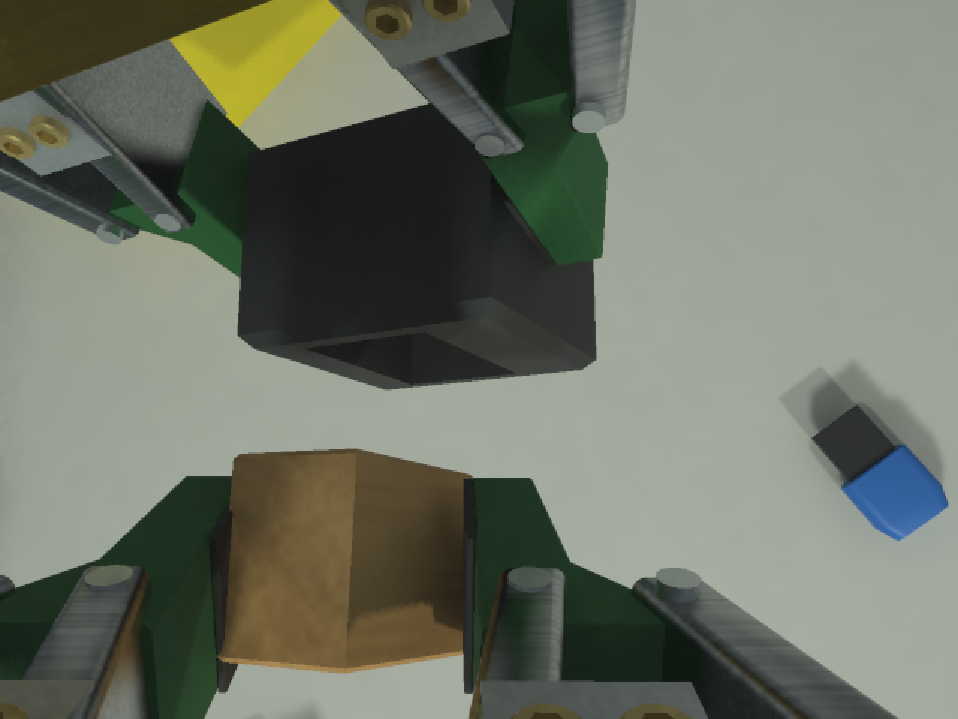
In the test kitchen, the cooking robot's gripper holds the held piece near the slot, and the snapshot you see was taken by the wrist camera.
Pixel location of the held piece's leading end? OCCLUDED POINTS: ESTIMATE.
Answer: (363, 464)
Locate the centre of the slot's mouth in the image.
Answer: (416, 361)
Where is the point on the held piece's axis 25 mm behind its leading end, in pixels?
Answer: (353, 649)
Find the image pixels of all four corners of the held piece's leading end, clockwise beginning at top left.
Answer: (241, 453), (355, 448), (469, 474), (369, 477)
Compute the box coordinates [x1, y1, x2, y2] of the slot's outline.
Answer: [303, 331, 516, 384]
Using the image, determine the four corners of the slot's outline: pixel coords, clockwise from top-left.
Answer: (303, 348), (424, 331), (516, 373), (411, 384)
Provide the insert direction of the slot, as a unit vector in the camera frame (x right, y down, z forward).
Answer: [0.00, -0.98, 0.22]
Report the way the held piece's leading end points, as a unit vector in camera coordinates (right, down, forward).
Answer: [0.03, -0.97, 0.23]
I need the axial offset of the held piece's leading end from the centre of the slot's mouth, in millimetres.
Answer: 24.4 mm
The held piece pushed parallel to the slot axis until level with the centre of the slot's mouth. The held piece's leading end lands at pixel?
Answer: (368, 299)
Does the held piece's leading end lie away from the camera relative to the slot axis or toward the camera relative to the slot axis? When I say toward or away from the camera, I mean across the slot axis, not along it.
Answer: toward
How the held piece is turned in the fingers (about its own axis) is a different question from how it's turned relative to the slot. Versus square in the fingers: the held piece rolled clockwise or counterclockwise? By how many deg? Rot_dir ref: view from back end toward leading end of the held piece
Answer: counterclockwise, 29°
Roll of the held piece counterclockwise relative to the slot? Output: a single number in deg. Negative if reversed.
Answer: 0
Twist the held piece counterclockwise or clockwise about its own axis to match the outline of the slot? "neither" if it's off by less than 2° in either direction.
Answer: neither
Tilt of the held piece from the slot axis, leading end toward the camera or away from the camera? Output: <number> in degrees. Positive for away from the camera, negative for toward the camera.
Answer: 0
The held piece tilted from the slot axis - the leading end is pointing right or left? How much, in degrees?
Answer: right, 1°
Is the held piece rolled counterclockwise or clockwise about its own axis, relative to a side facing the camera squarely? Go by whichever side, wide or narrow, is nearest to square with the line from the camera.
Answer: counterclockwise
